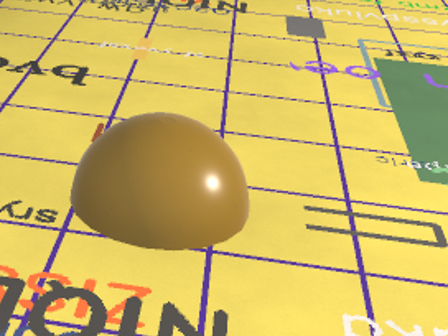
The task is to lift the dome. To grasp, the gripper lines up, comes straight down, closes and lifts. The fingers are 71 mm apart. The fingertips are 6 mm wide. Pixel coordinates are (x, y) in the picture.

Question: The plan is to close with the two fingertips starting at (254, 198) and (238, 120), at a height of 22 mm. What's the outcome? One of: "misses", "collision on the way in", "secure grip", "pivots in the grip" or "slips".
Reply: misses
